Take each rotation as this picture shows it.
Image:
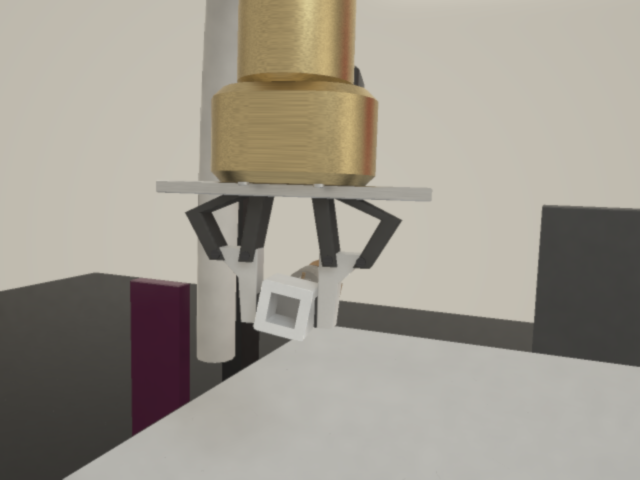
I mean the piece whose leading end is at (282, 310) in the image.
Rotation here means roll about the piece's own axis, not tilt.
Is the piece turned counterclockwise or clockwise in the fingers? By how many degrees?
Clockwise, 10°
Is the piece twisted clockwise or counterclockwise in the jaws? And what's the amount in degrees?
Clockwise, 10°
